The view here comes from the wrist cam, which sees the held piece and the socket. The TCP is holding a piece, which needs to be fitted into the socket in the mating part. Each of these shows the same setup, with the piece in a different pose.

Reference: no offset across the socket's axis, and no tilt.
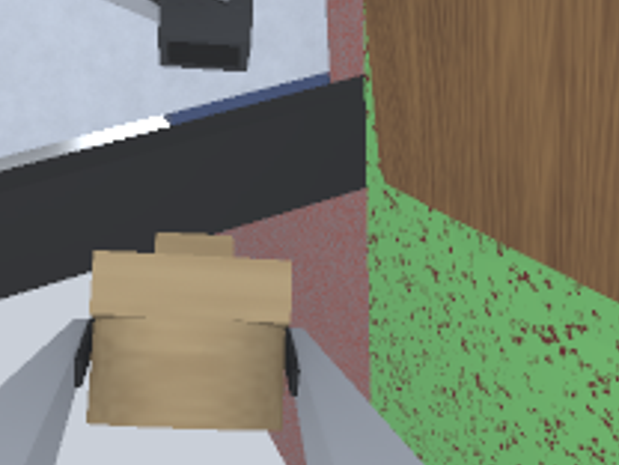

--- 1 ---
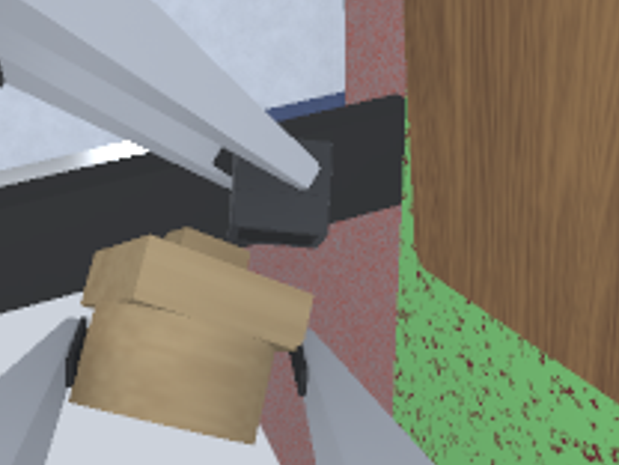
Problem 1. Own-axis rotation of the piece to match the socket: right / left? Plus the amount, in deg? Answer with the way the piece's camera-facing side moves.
Left, 26.5°
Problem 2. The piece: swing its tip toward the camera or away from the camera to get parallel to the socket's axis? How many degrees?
Toward, 1.2°
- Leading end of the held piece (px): [208, 241]
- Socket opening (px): [276, 237]
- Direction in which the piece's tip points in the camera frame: [0.22, -0.95, 0.21]

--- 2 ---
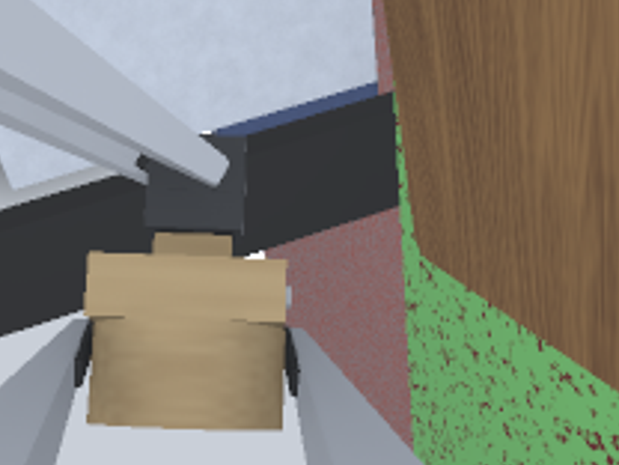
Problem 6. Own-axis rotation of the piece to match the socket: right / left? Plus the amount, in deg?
0.0°
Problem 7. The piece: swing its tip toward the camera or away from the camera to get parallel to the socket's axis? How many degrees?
Away, 0.2°
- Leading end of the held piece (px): [194, 239]
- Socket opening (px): [195, 236]
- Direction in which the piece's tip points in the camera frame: [0.04, -0.98, 0.19]

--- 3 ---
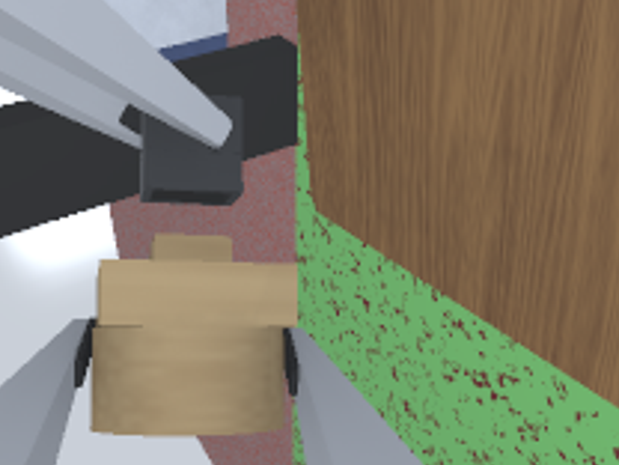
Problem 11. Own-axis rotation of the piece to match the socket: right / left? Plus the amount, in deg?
0.0°
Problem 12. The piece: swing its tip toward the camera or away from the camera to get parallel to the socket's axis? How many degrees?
Away, 0.3°
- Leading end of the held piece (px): [190, 238]
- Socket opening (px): [190, 197]
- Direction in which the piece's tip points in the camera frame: [0.00, -0.99, 0.12]

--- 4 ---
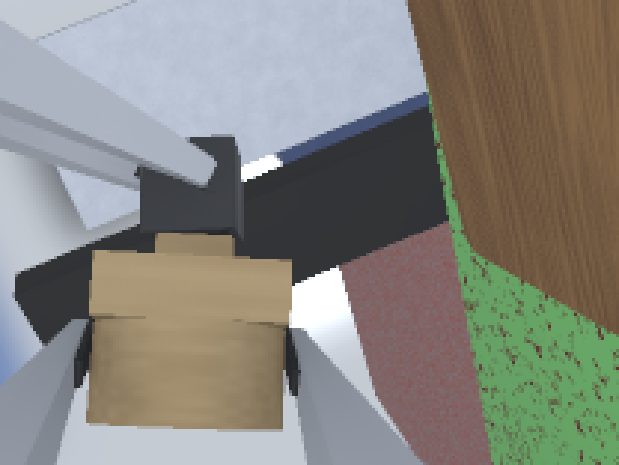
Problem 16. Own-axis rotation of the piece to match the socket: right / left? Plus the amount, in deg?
Left, 11.8°
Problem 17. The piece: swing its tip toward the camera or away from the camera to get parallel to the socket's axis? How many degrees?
Away, 2.1°
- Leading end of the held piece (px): [194, 239]
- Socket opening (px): [192, 238]
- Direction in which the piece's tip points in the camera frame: [0.04, -0.98, 0.19]

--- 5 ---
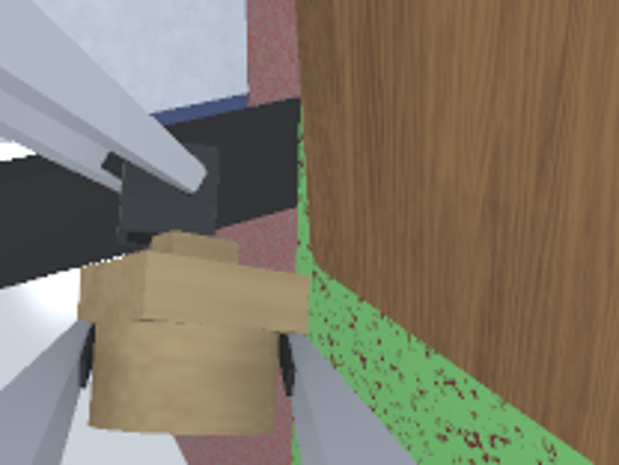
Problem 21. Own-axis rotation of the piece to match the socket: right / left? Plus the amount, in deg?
Left, 23.4°
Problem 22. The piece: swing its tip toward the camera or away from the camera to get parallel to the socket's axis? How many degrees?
Away, 3.9°
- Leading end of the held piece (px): [195, 238]
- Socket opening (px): [165, 240]
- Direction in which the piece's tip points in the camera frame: [0.05, -0.99, 0.14]

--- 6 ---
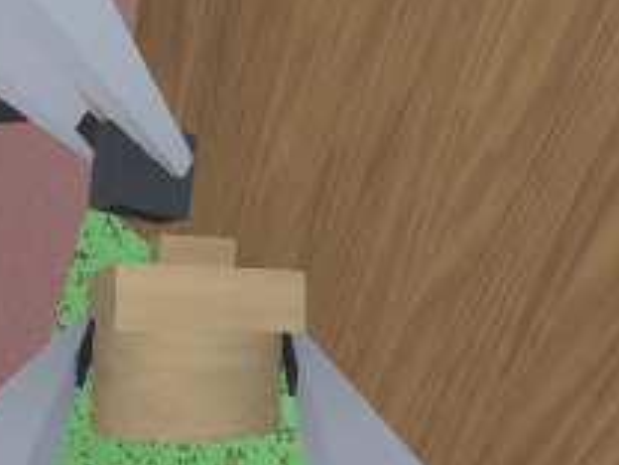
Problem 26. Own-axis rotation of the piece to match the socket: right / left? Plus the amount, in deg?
Right, 16.9°
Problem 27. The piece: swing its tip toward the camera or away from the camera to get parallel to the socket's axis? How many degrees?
Away, 3.2°
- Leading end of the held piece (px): [191, 238]
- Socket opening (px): [138, 214]
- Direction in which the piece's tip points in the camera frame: [0.01, -1.00, 0.07]

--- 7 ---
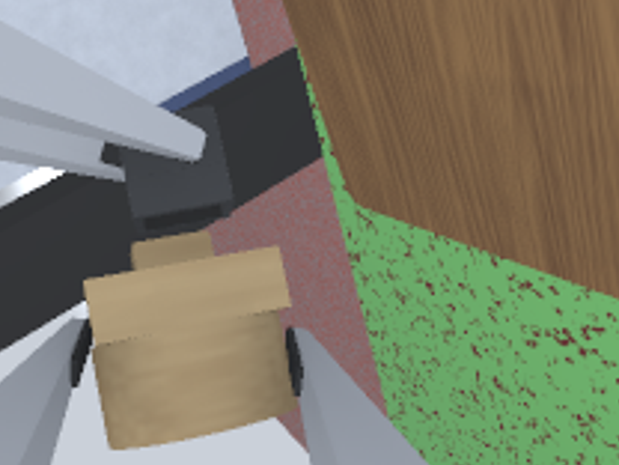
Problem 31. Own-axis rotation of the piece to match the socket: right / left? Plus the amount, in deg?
Left, 6.5°
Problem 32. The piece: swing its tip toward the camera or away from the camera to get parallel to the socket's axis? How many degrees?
Away, 5.0°
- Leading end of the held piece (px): [168, 240]
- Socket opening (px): [184, 217]
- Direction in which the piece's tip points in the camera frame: [-0.20, -0.98, 0.08]
